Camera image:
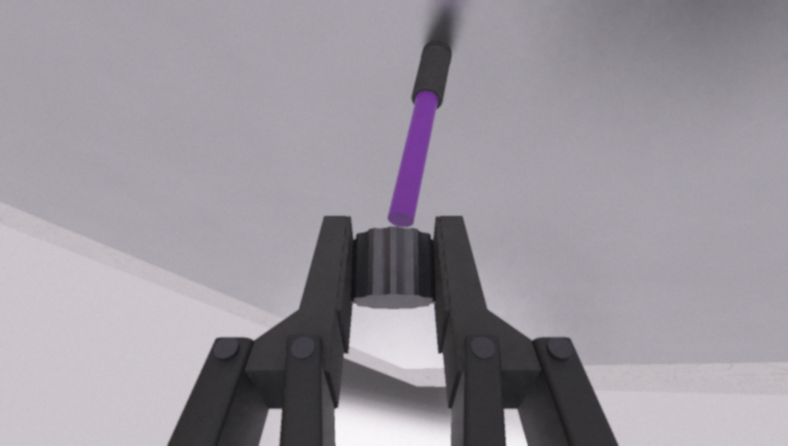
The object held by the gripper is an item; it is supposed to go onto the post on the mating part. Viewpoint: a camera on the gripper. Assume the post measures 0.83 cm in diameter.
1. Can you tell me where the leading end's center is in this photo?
(393, 240)
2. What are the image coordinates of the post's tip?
(400, 220)
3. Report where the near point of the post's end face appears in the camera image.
(402, 213)
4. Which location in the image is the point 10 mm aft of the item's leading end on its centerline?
(393, 274)
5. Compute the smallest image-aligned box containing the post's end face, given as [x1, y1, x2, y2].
[387, 212, 413, 227]
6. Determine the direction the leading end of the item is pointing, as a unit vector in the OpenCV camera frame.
[0.00, -0.93, 0.37]
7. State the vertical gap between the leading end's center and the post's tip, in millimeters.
9.9
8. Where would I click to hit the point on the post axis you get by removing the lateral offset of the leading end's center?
(394, 248)
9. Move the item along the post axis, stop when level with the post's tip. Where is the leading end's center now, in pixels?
(399, 211)
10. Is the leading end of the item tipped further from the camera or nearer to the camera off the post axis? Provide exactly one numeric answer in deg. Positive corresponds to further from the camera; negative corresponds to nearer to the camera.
-8.7
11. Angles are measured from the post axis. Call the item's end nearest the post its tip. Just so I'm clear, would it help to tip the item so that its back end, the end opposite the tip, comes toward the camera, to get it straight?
Yes
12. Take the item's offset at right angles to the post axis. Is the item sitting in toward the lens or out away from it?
in
